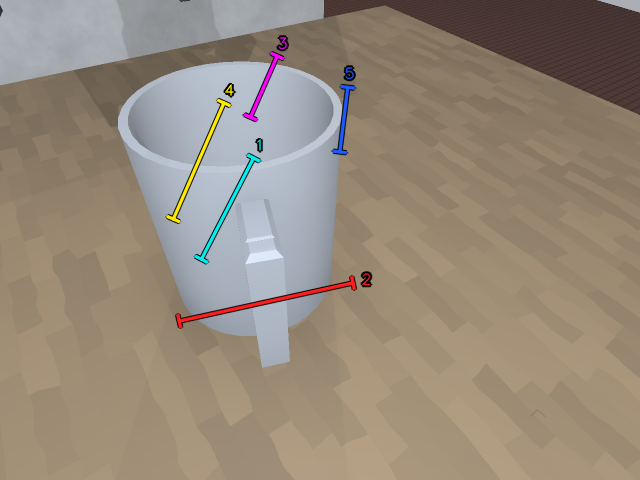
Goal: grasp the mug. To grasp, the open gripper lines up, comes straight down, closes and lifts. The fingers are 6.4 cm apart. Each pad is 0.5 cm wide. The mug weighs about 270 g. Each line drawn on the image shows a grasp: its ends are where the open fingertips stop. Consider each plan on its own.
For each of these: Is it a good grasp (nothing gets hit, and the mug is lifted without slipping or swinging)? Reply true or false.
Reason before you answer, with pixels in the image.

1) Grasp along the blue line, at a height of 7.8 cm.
Open fingertips: [339, 151] and [347, 87]
Way in: a finger hits the mug at [337, 105].
Answer: false

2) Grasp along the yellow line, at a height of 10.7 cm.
Open fingertips: [173, 219] and [223, 102]
Way in: clear.
Between the pads: nothing. They close 0.5 cm short of it.
Answer: false
